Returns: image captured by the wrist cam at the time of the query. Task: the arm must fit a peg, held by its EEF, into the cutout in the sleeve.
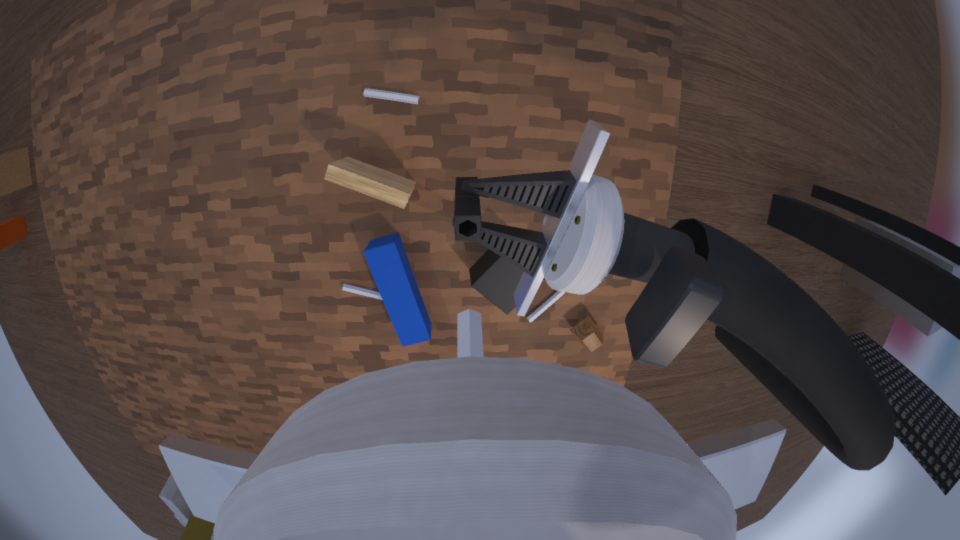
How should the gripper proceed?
It's lined up and straight, so guide it straight in.

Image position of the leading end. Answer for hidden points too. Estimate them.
x=469, y=317

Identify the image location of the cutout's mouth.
x=467, y=228

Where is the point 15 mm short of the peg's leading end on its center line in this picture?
x=470, y=347

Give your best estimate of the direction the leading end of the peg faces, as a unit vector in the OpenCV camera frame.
[-0.03, -0.62, 0.78]

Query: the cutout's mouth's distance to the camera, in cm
18.9 cm

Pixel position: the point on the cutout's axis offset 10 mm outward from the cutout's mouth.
x=468, y=239

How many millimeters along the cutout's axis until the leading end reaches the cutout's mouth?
64.0 mm

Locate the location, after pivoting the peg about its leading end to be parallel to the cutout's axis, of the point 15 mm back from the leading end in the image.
x=470, y=347
